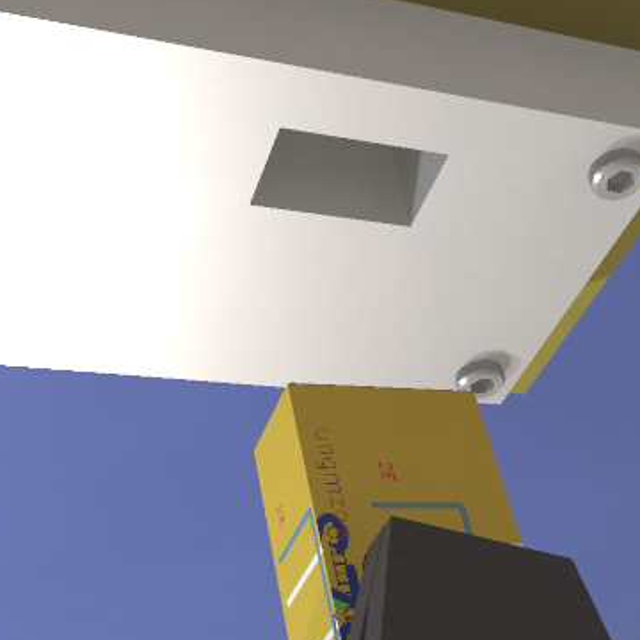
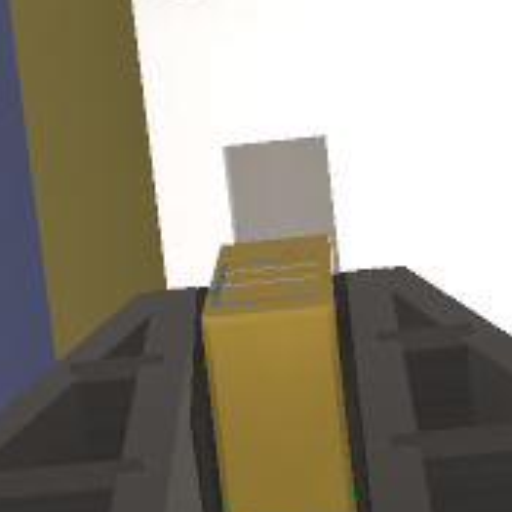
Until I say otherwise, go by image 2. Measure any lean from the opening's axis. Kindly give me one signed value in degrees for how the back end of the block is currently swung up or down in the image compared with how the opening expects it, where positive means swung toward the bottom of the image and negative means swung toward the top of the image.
-2.4°
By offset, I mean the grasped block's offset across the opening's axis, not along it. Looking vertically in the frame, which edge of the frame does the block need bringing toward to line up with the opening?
The top edge
